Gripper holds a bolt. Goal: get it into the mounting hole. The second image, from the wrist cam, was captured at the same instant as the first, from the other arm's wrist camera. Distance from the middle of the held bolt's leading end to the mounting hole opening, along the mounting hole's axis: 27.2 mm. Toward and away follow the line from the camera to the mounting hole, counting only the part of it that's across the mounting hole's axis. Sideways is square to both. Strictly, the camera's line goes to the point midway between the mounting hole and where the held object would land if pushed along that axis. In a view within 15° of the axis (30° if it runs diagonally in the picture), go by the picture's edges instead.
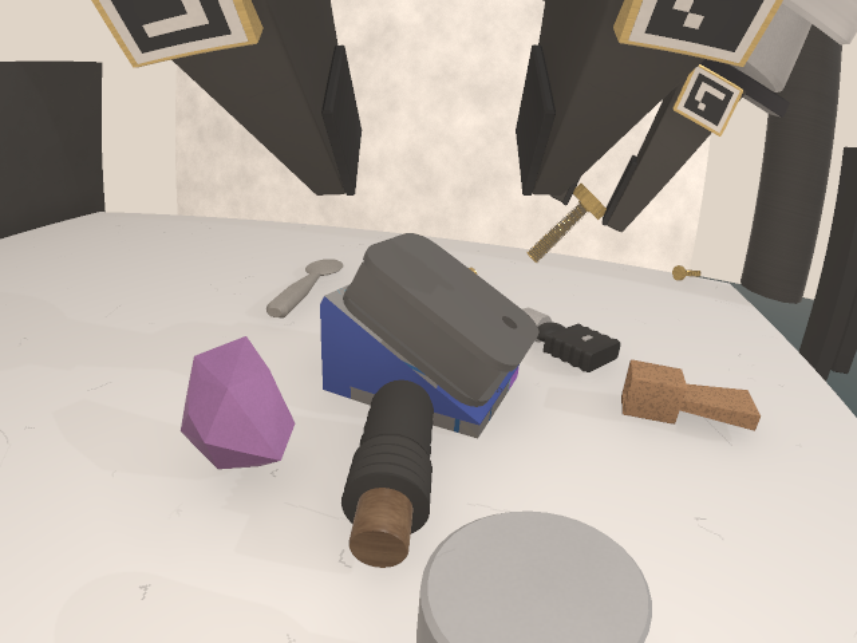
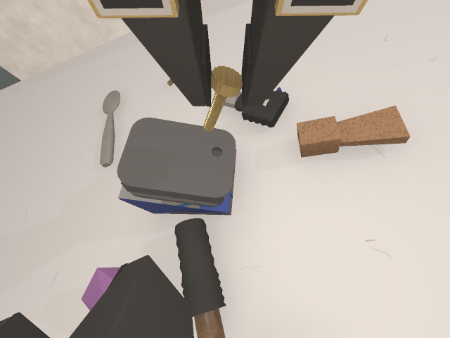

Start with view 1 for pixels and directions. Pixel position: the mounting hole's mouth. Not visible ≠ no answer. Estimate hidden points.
[509, 322]
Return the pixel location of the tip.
[531, 257]
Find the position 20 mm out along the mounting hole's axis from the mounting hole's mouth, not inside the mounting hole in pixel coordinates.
[538, 284]
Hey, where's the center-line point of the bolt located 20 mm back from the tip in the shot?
[569, 220]
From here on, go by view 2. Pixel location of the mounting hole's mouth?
[216, 151]
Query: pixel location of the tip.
[208, 127]
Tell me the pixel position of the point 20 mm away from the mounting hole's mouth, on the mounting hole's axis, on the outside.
[220, 135]
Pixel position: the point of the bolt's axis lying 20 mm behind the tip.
[219, 99]
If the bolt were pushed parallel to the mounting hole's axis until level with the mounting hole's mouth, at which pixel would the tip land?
[204, 151]
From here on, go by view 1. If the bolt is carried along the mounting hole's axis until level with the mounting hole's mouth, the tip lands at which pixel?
[493, 310]
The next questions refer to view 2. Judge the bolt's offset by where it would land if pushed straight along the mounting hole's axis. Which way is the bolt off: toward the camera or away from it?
Toward the camera, 1.2 mm.
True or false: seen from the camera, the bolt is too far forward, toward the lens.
True
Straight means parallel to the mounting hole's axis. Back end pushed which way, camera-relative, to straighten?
Toward the camera.
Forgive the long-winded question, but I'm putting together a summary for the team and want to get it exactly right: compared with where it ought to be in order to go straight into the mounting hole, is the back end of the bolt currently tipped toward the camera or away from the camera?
Away
